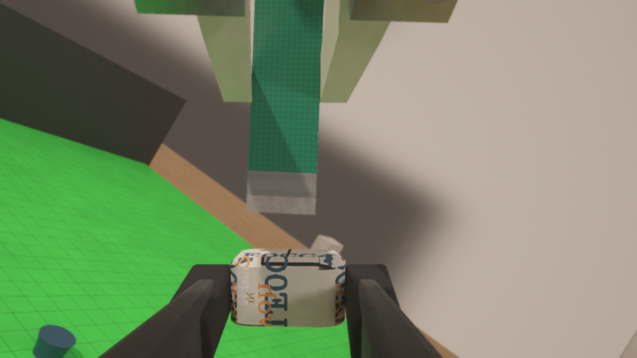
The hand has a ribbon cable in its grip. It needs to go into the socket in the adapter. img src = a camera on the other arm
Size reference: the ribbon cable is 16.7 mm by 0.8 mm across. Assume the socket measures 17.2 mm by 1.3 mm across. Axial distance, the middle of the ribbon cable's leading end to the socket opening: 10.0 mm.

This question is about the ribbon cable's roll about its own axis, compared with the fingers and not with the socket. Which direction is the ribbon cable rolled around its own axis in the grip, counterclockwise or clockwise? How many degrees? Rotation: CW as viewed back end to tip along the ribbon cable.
Clockwise, 10 degrees
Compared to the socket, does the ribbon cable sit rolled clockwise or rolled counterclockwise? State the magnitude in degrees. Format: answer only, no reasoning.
Clockwise, 2 degrees
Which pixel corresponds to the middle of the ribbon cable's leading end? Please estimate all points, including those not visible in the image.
(280,213)
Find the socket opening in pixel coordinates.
(294,252)
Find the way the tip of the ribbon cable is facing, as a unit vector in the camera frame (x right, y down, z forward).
[-0.04, 1.00, 0.03]
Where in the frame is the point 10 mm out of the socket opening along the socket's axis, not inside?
(294,212)
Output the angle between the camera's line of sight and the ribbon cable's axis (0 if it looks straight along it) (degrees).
84 degrees
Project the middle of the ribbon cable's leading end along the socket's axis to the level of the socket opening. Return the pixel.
(280,253)
